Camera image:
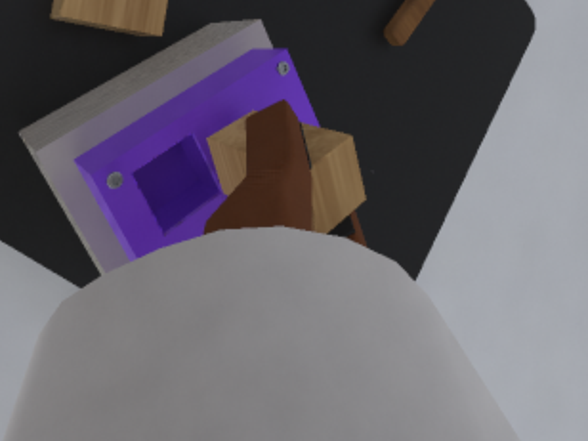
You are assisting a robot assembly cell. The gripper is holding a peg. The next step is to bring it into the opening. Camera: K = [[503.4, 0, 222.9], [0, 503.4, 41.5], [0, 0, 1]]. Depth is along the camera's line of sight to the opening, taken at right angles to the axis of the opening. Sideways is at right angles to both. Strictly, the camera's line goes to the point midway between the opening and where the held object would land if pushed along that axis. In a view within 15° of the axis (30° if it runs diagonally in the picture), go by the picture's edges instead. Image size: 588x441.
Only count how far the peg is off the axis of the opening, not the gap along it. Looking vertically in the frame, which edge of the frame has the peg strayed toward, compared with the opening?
The top edge
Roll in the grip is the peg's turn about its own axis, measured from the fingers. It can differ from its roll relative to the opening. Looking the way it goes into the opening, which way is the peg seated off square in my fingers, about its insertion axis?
Clockwise
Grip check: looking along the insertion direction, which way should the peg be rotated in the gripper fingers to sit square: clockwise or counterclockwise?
Counterclockwise
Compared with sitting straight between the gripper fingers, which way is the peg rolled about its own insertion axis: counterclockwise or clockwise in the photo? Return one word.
clockwise
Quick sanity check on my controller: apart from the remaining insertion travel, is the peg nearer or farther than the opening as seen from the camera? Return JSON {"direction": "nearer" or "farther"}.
{"direction": "farther"}
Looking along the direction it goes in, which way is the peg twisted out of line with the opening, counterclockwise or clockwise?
It's twisted 6° clockwise out of line.
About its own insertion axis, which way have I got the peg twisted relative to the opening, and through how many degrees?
Clockwise, through 6 degrees.
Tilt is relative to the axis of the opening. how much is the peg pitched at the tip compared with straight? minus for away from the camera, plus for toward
+9°
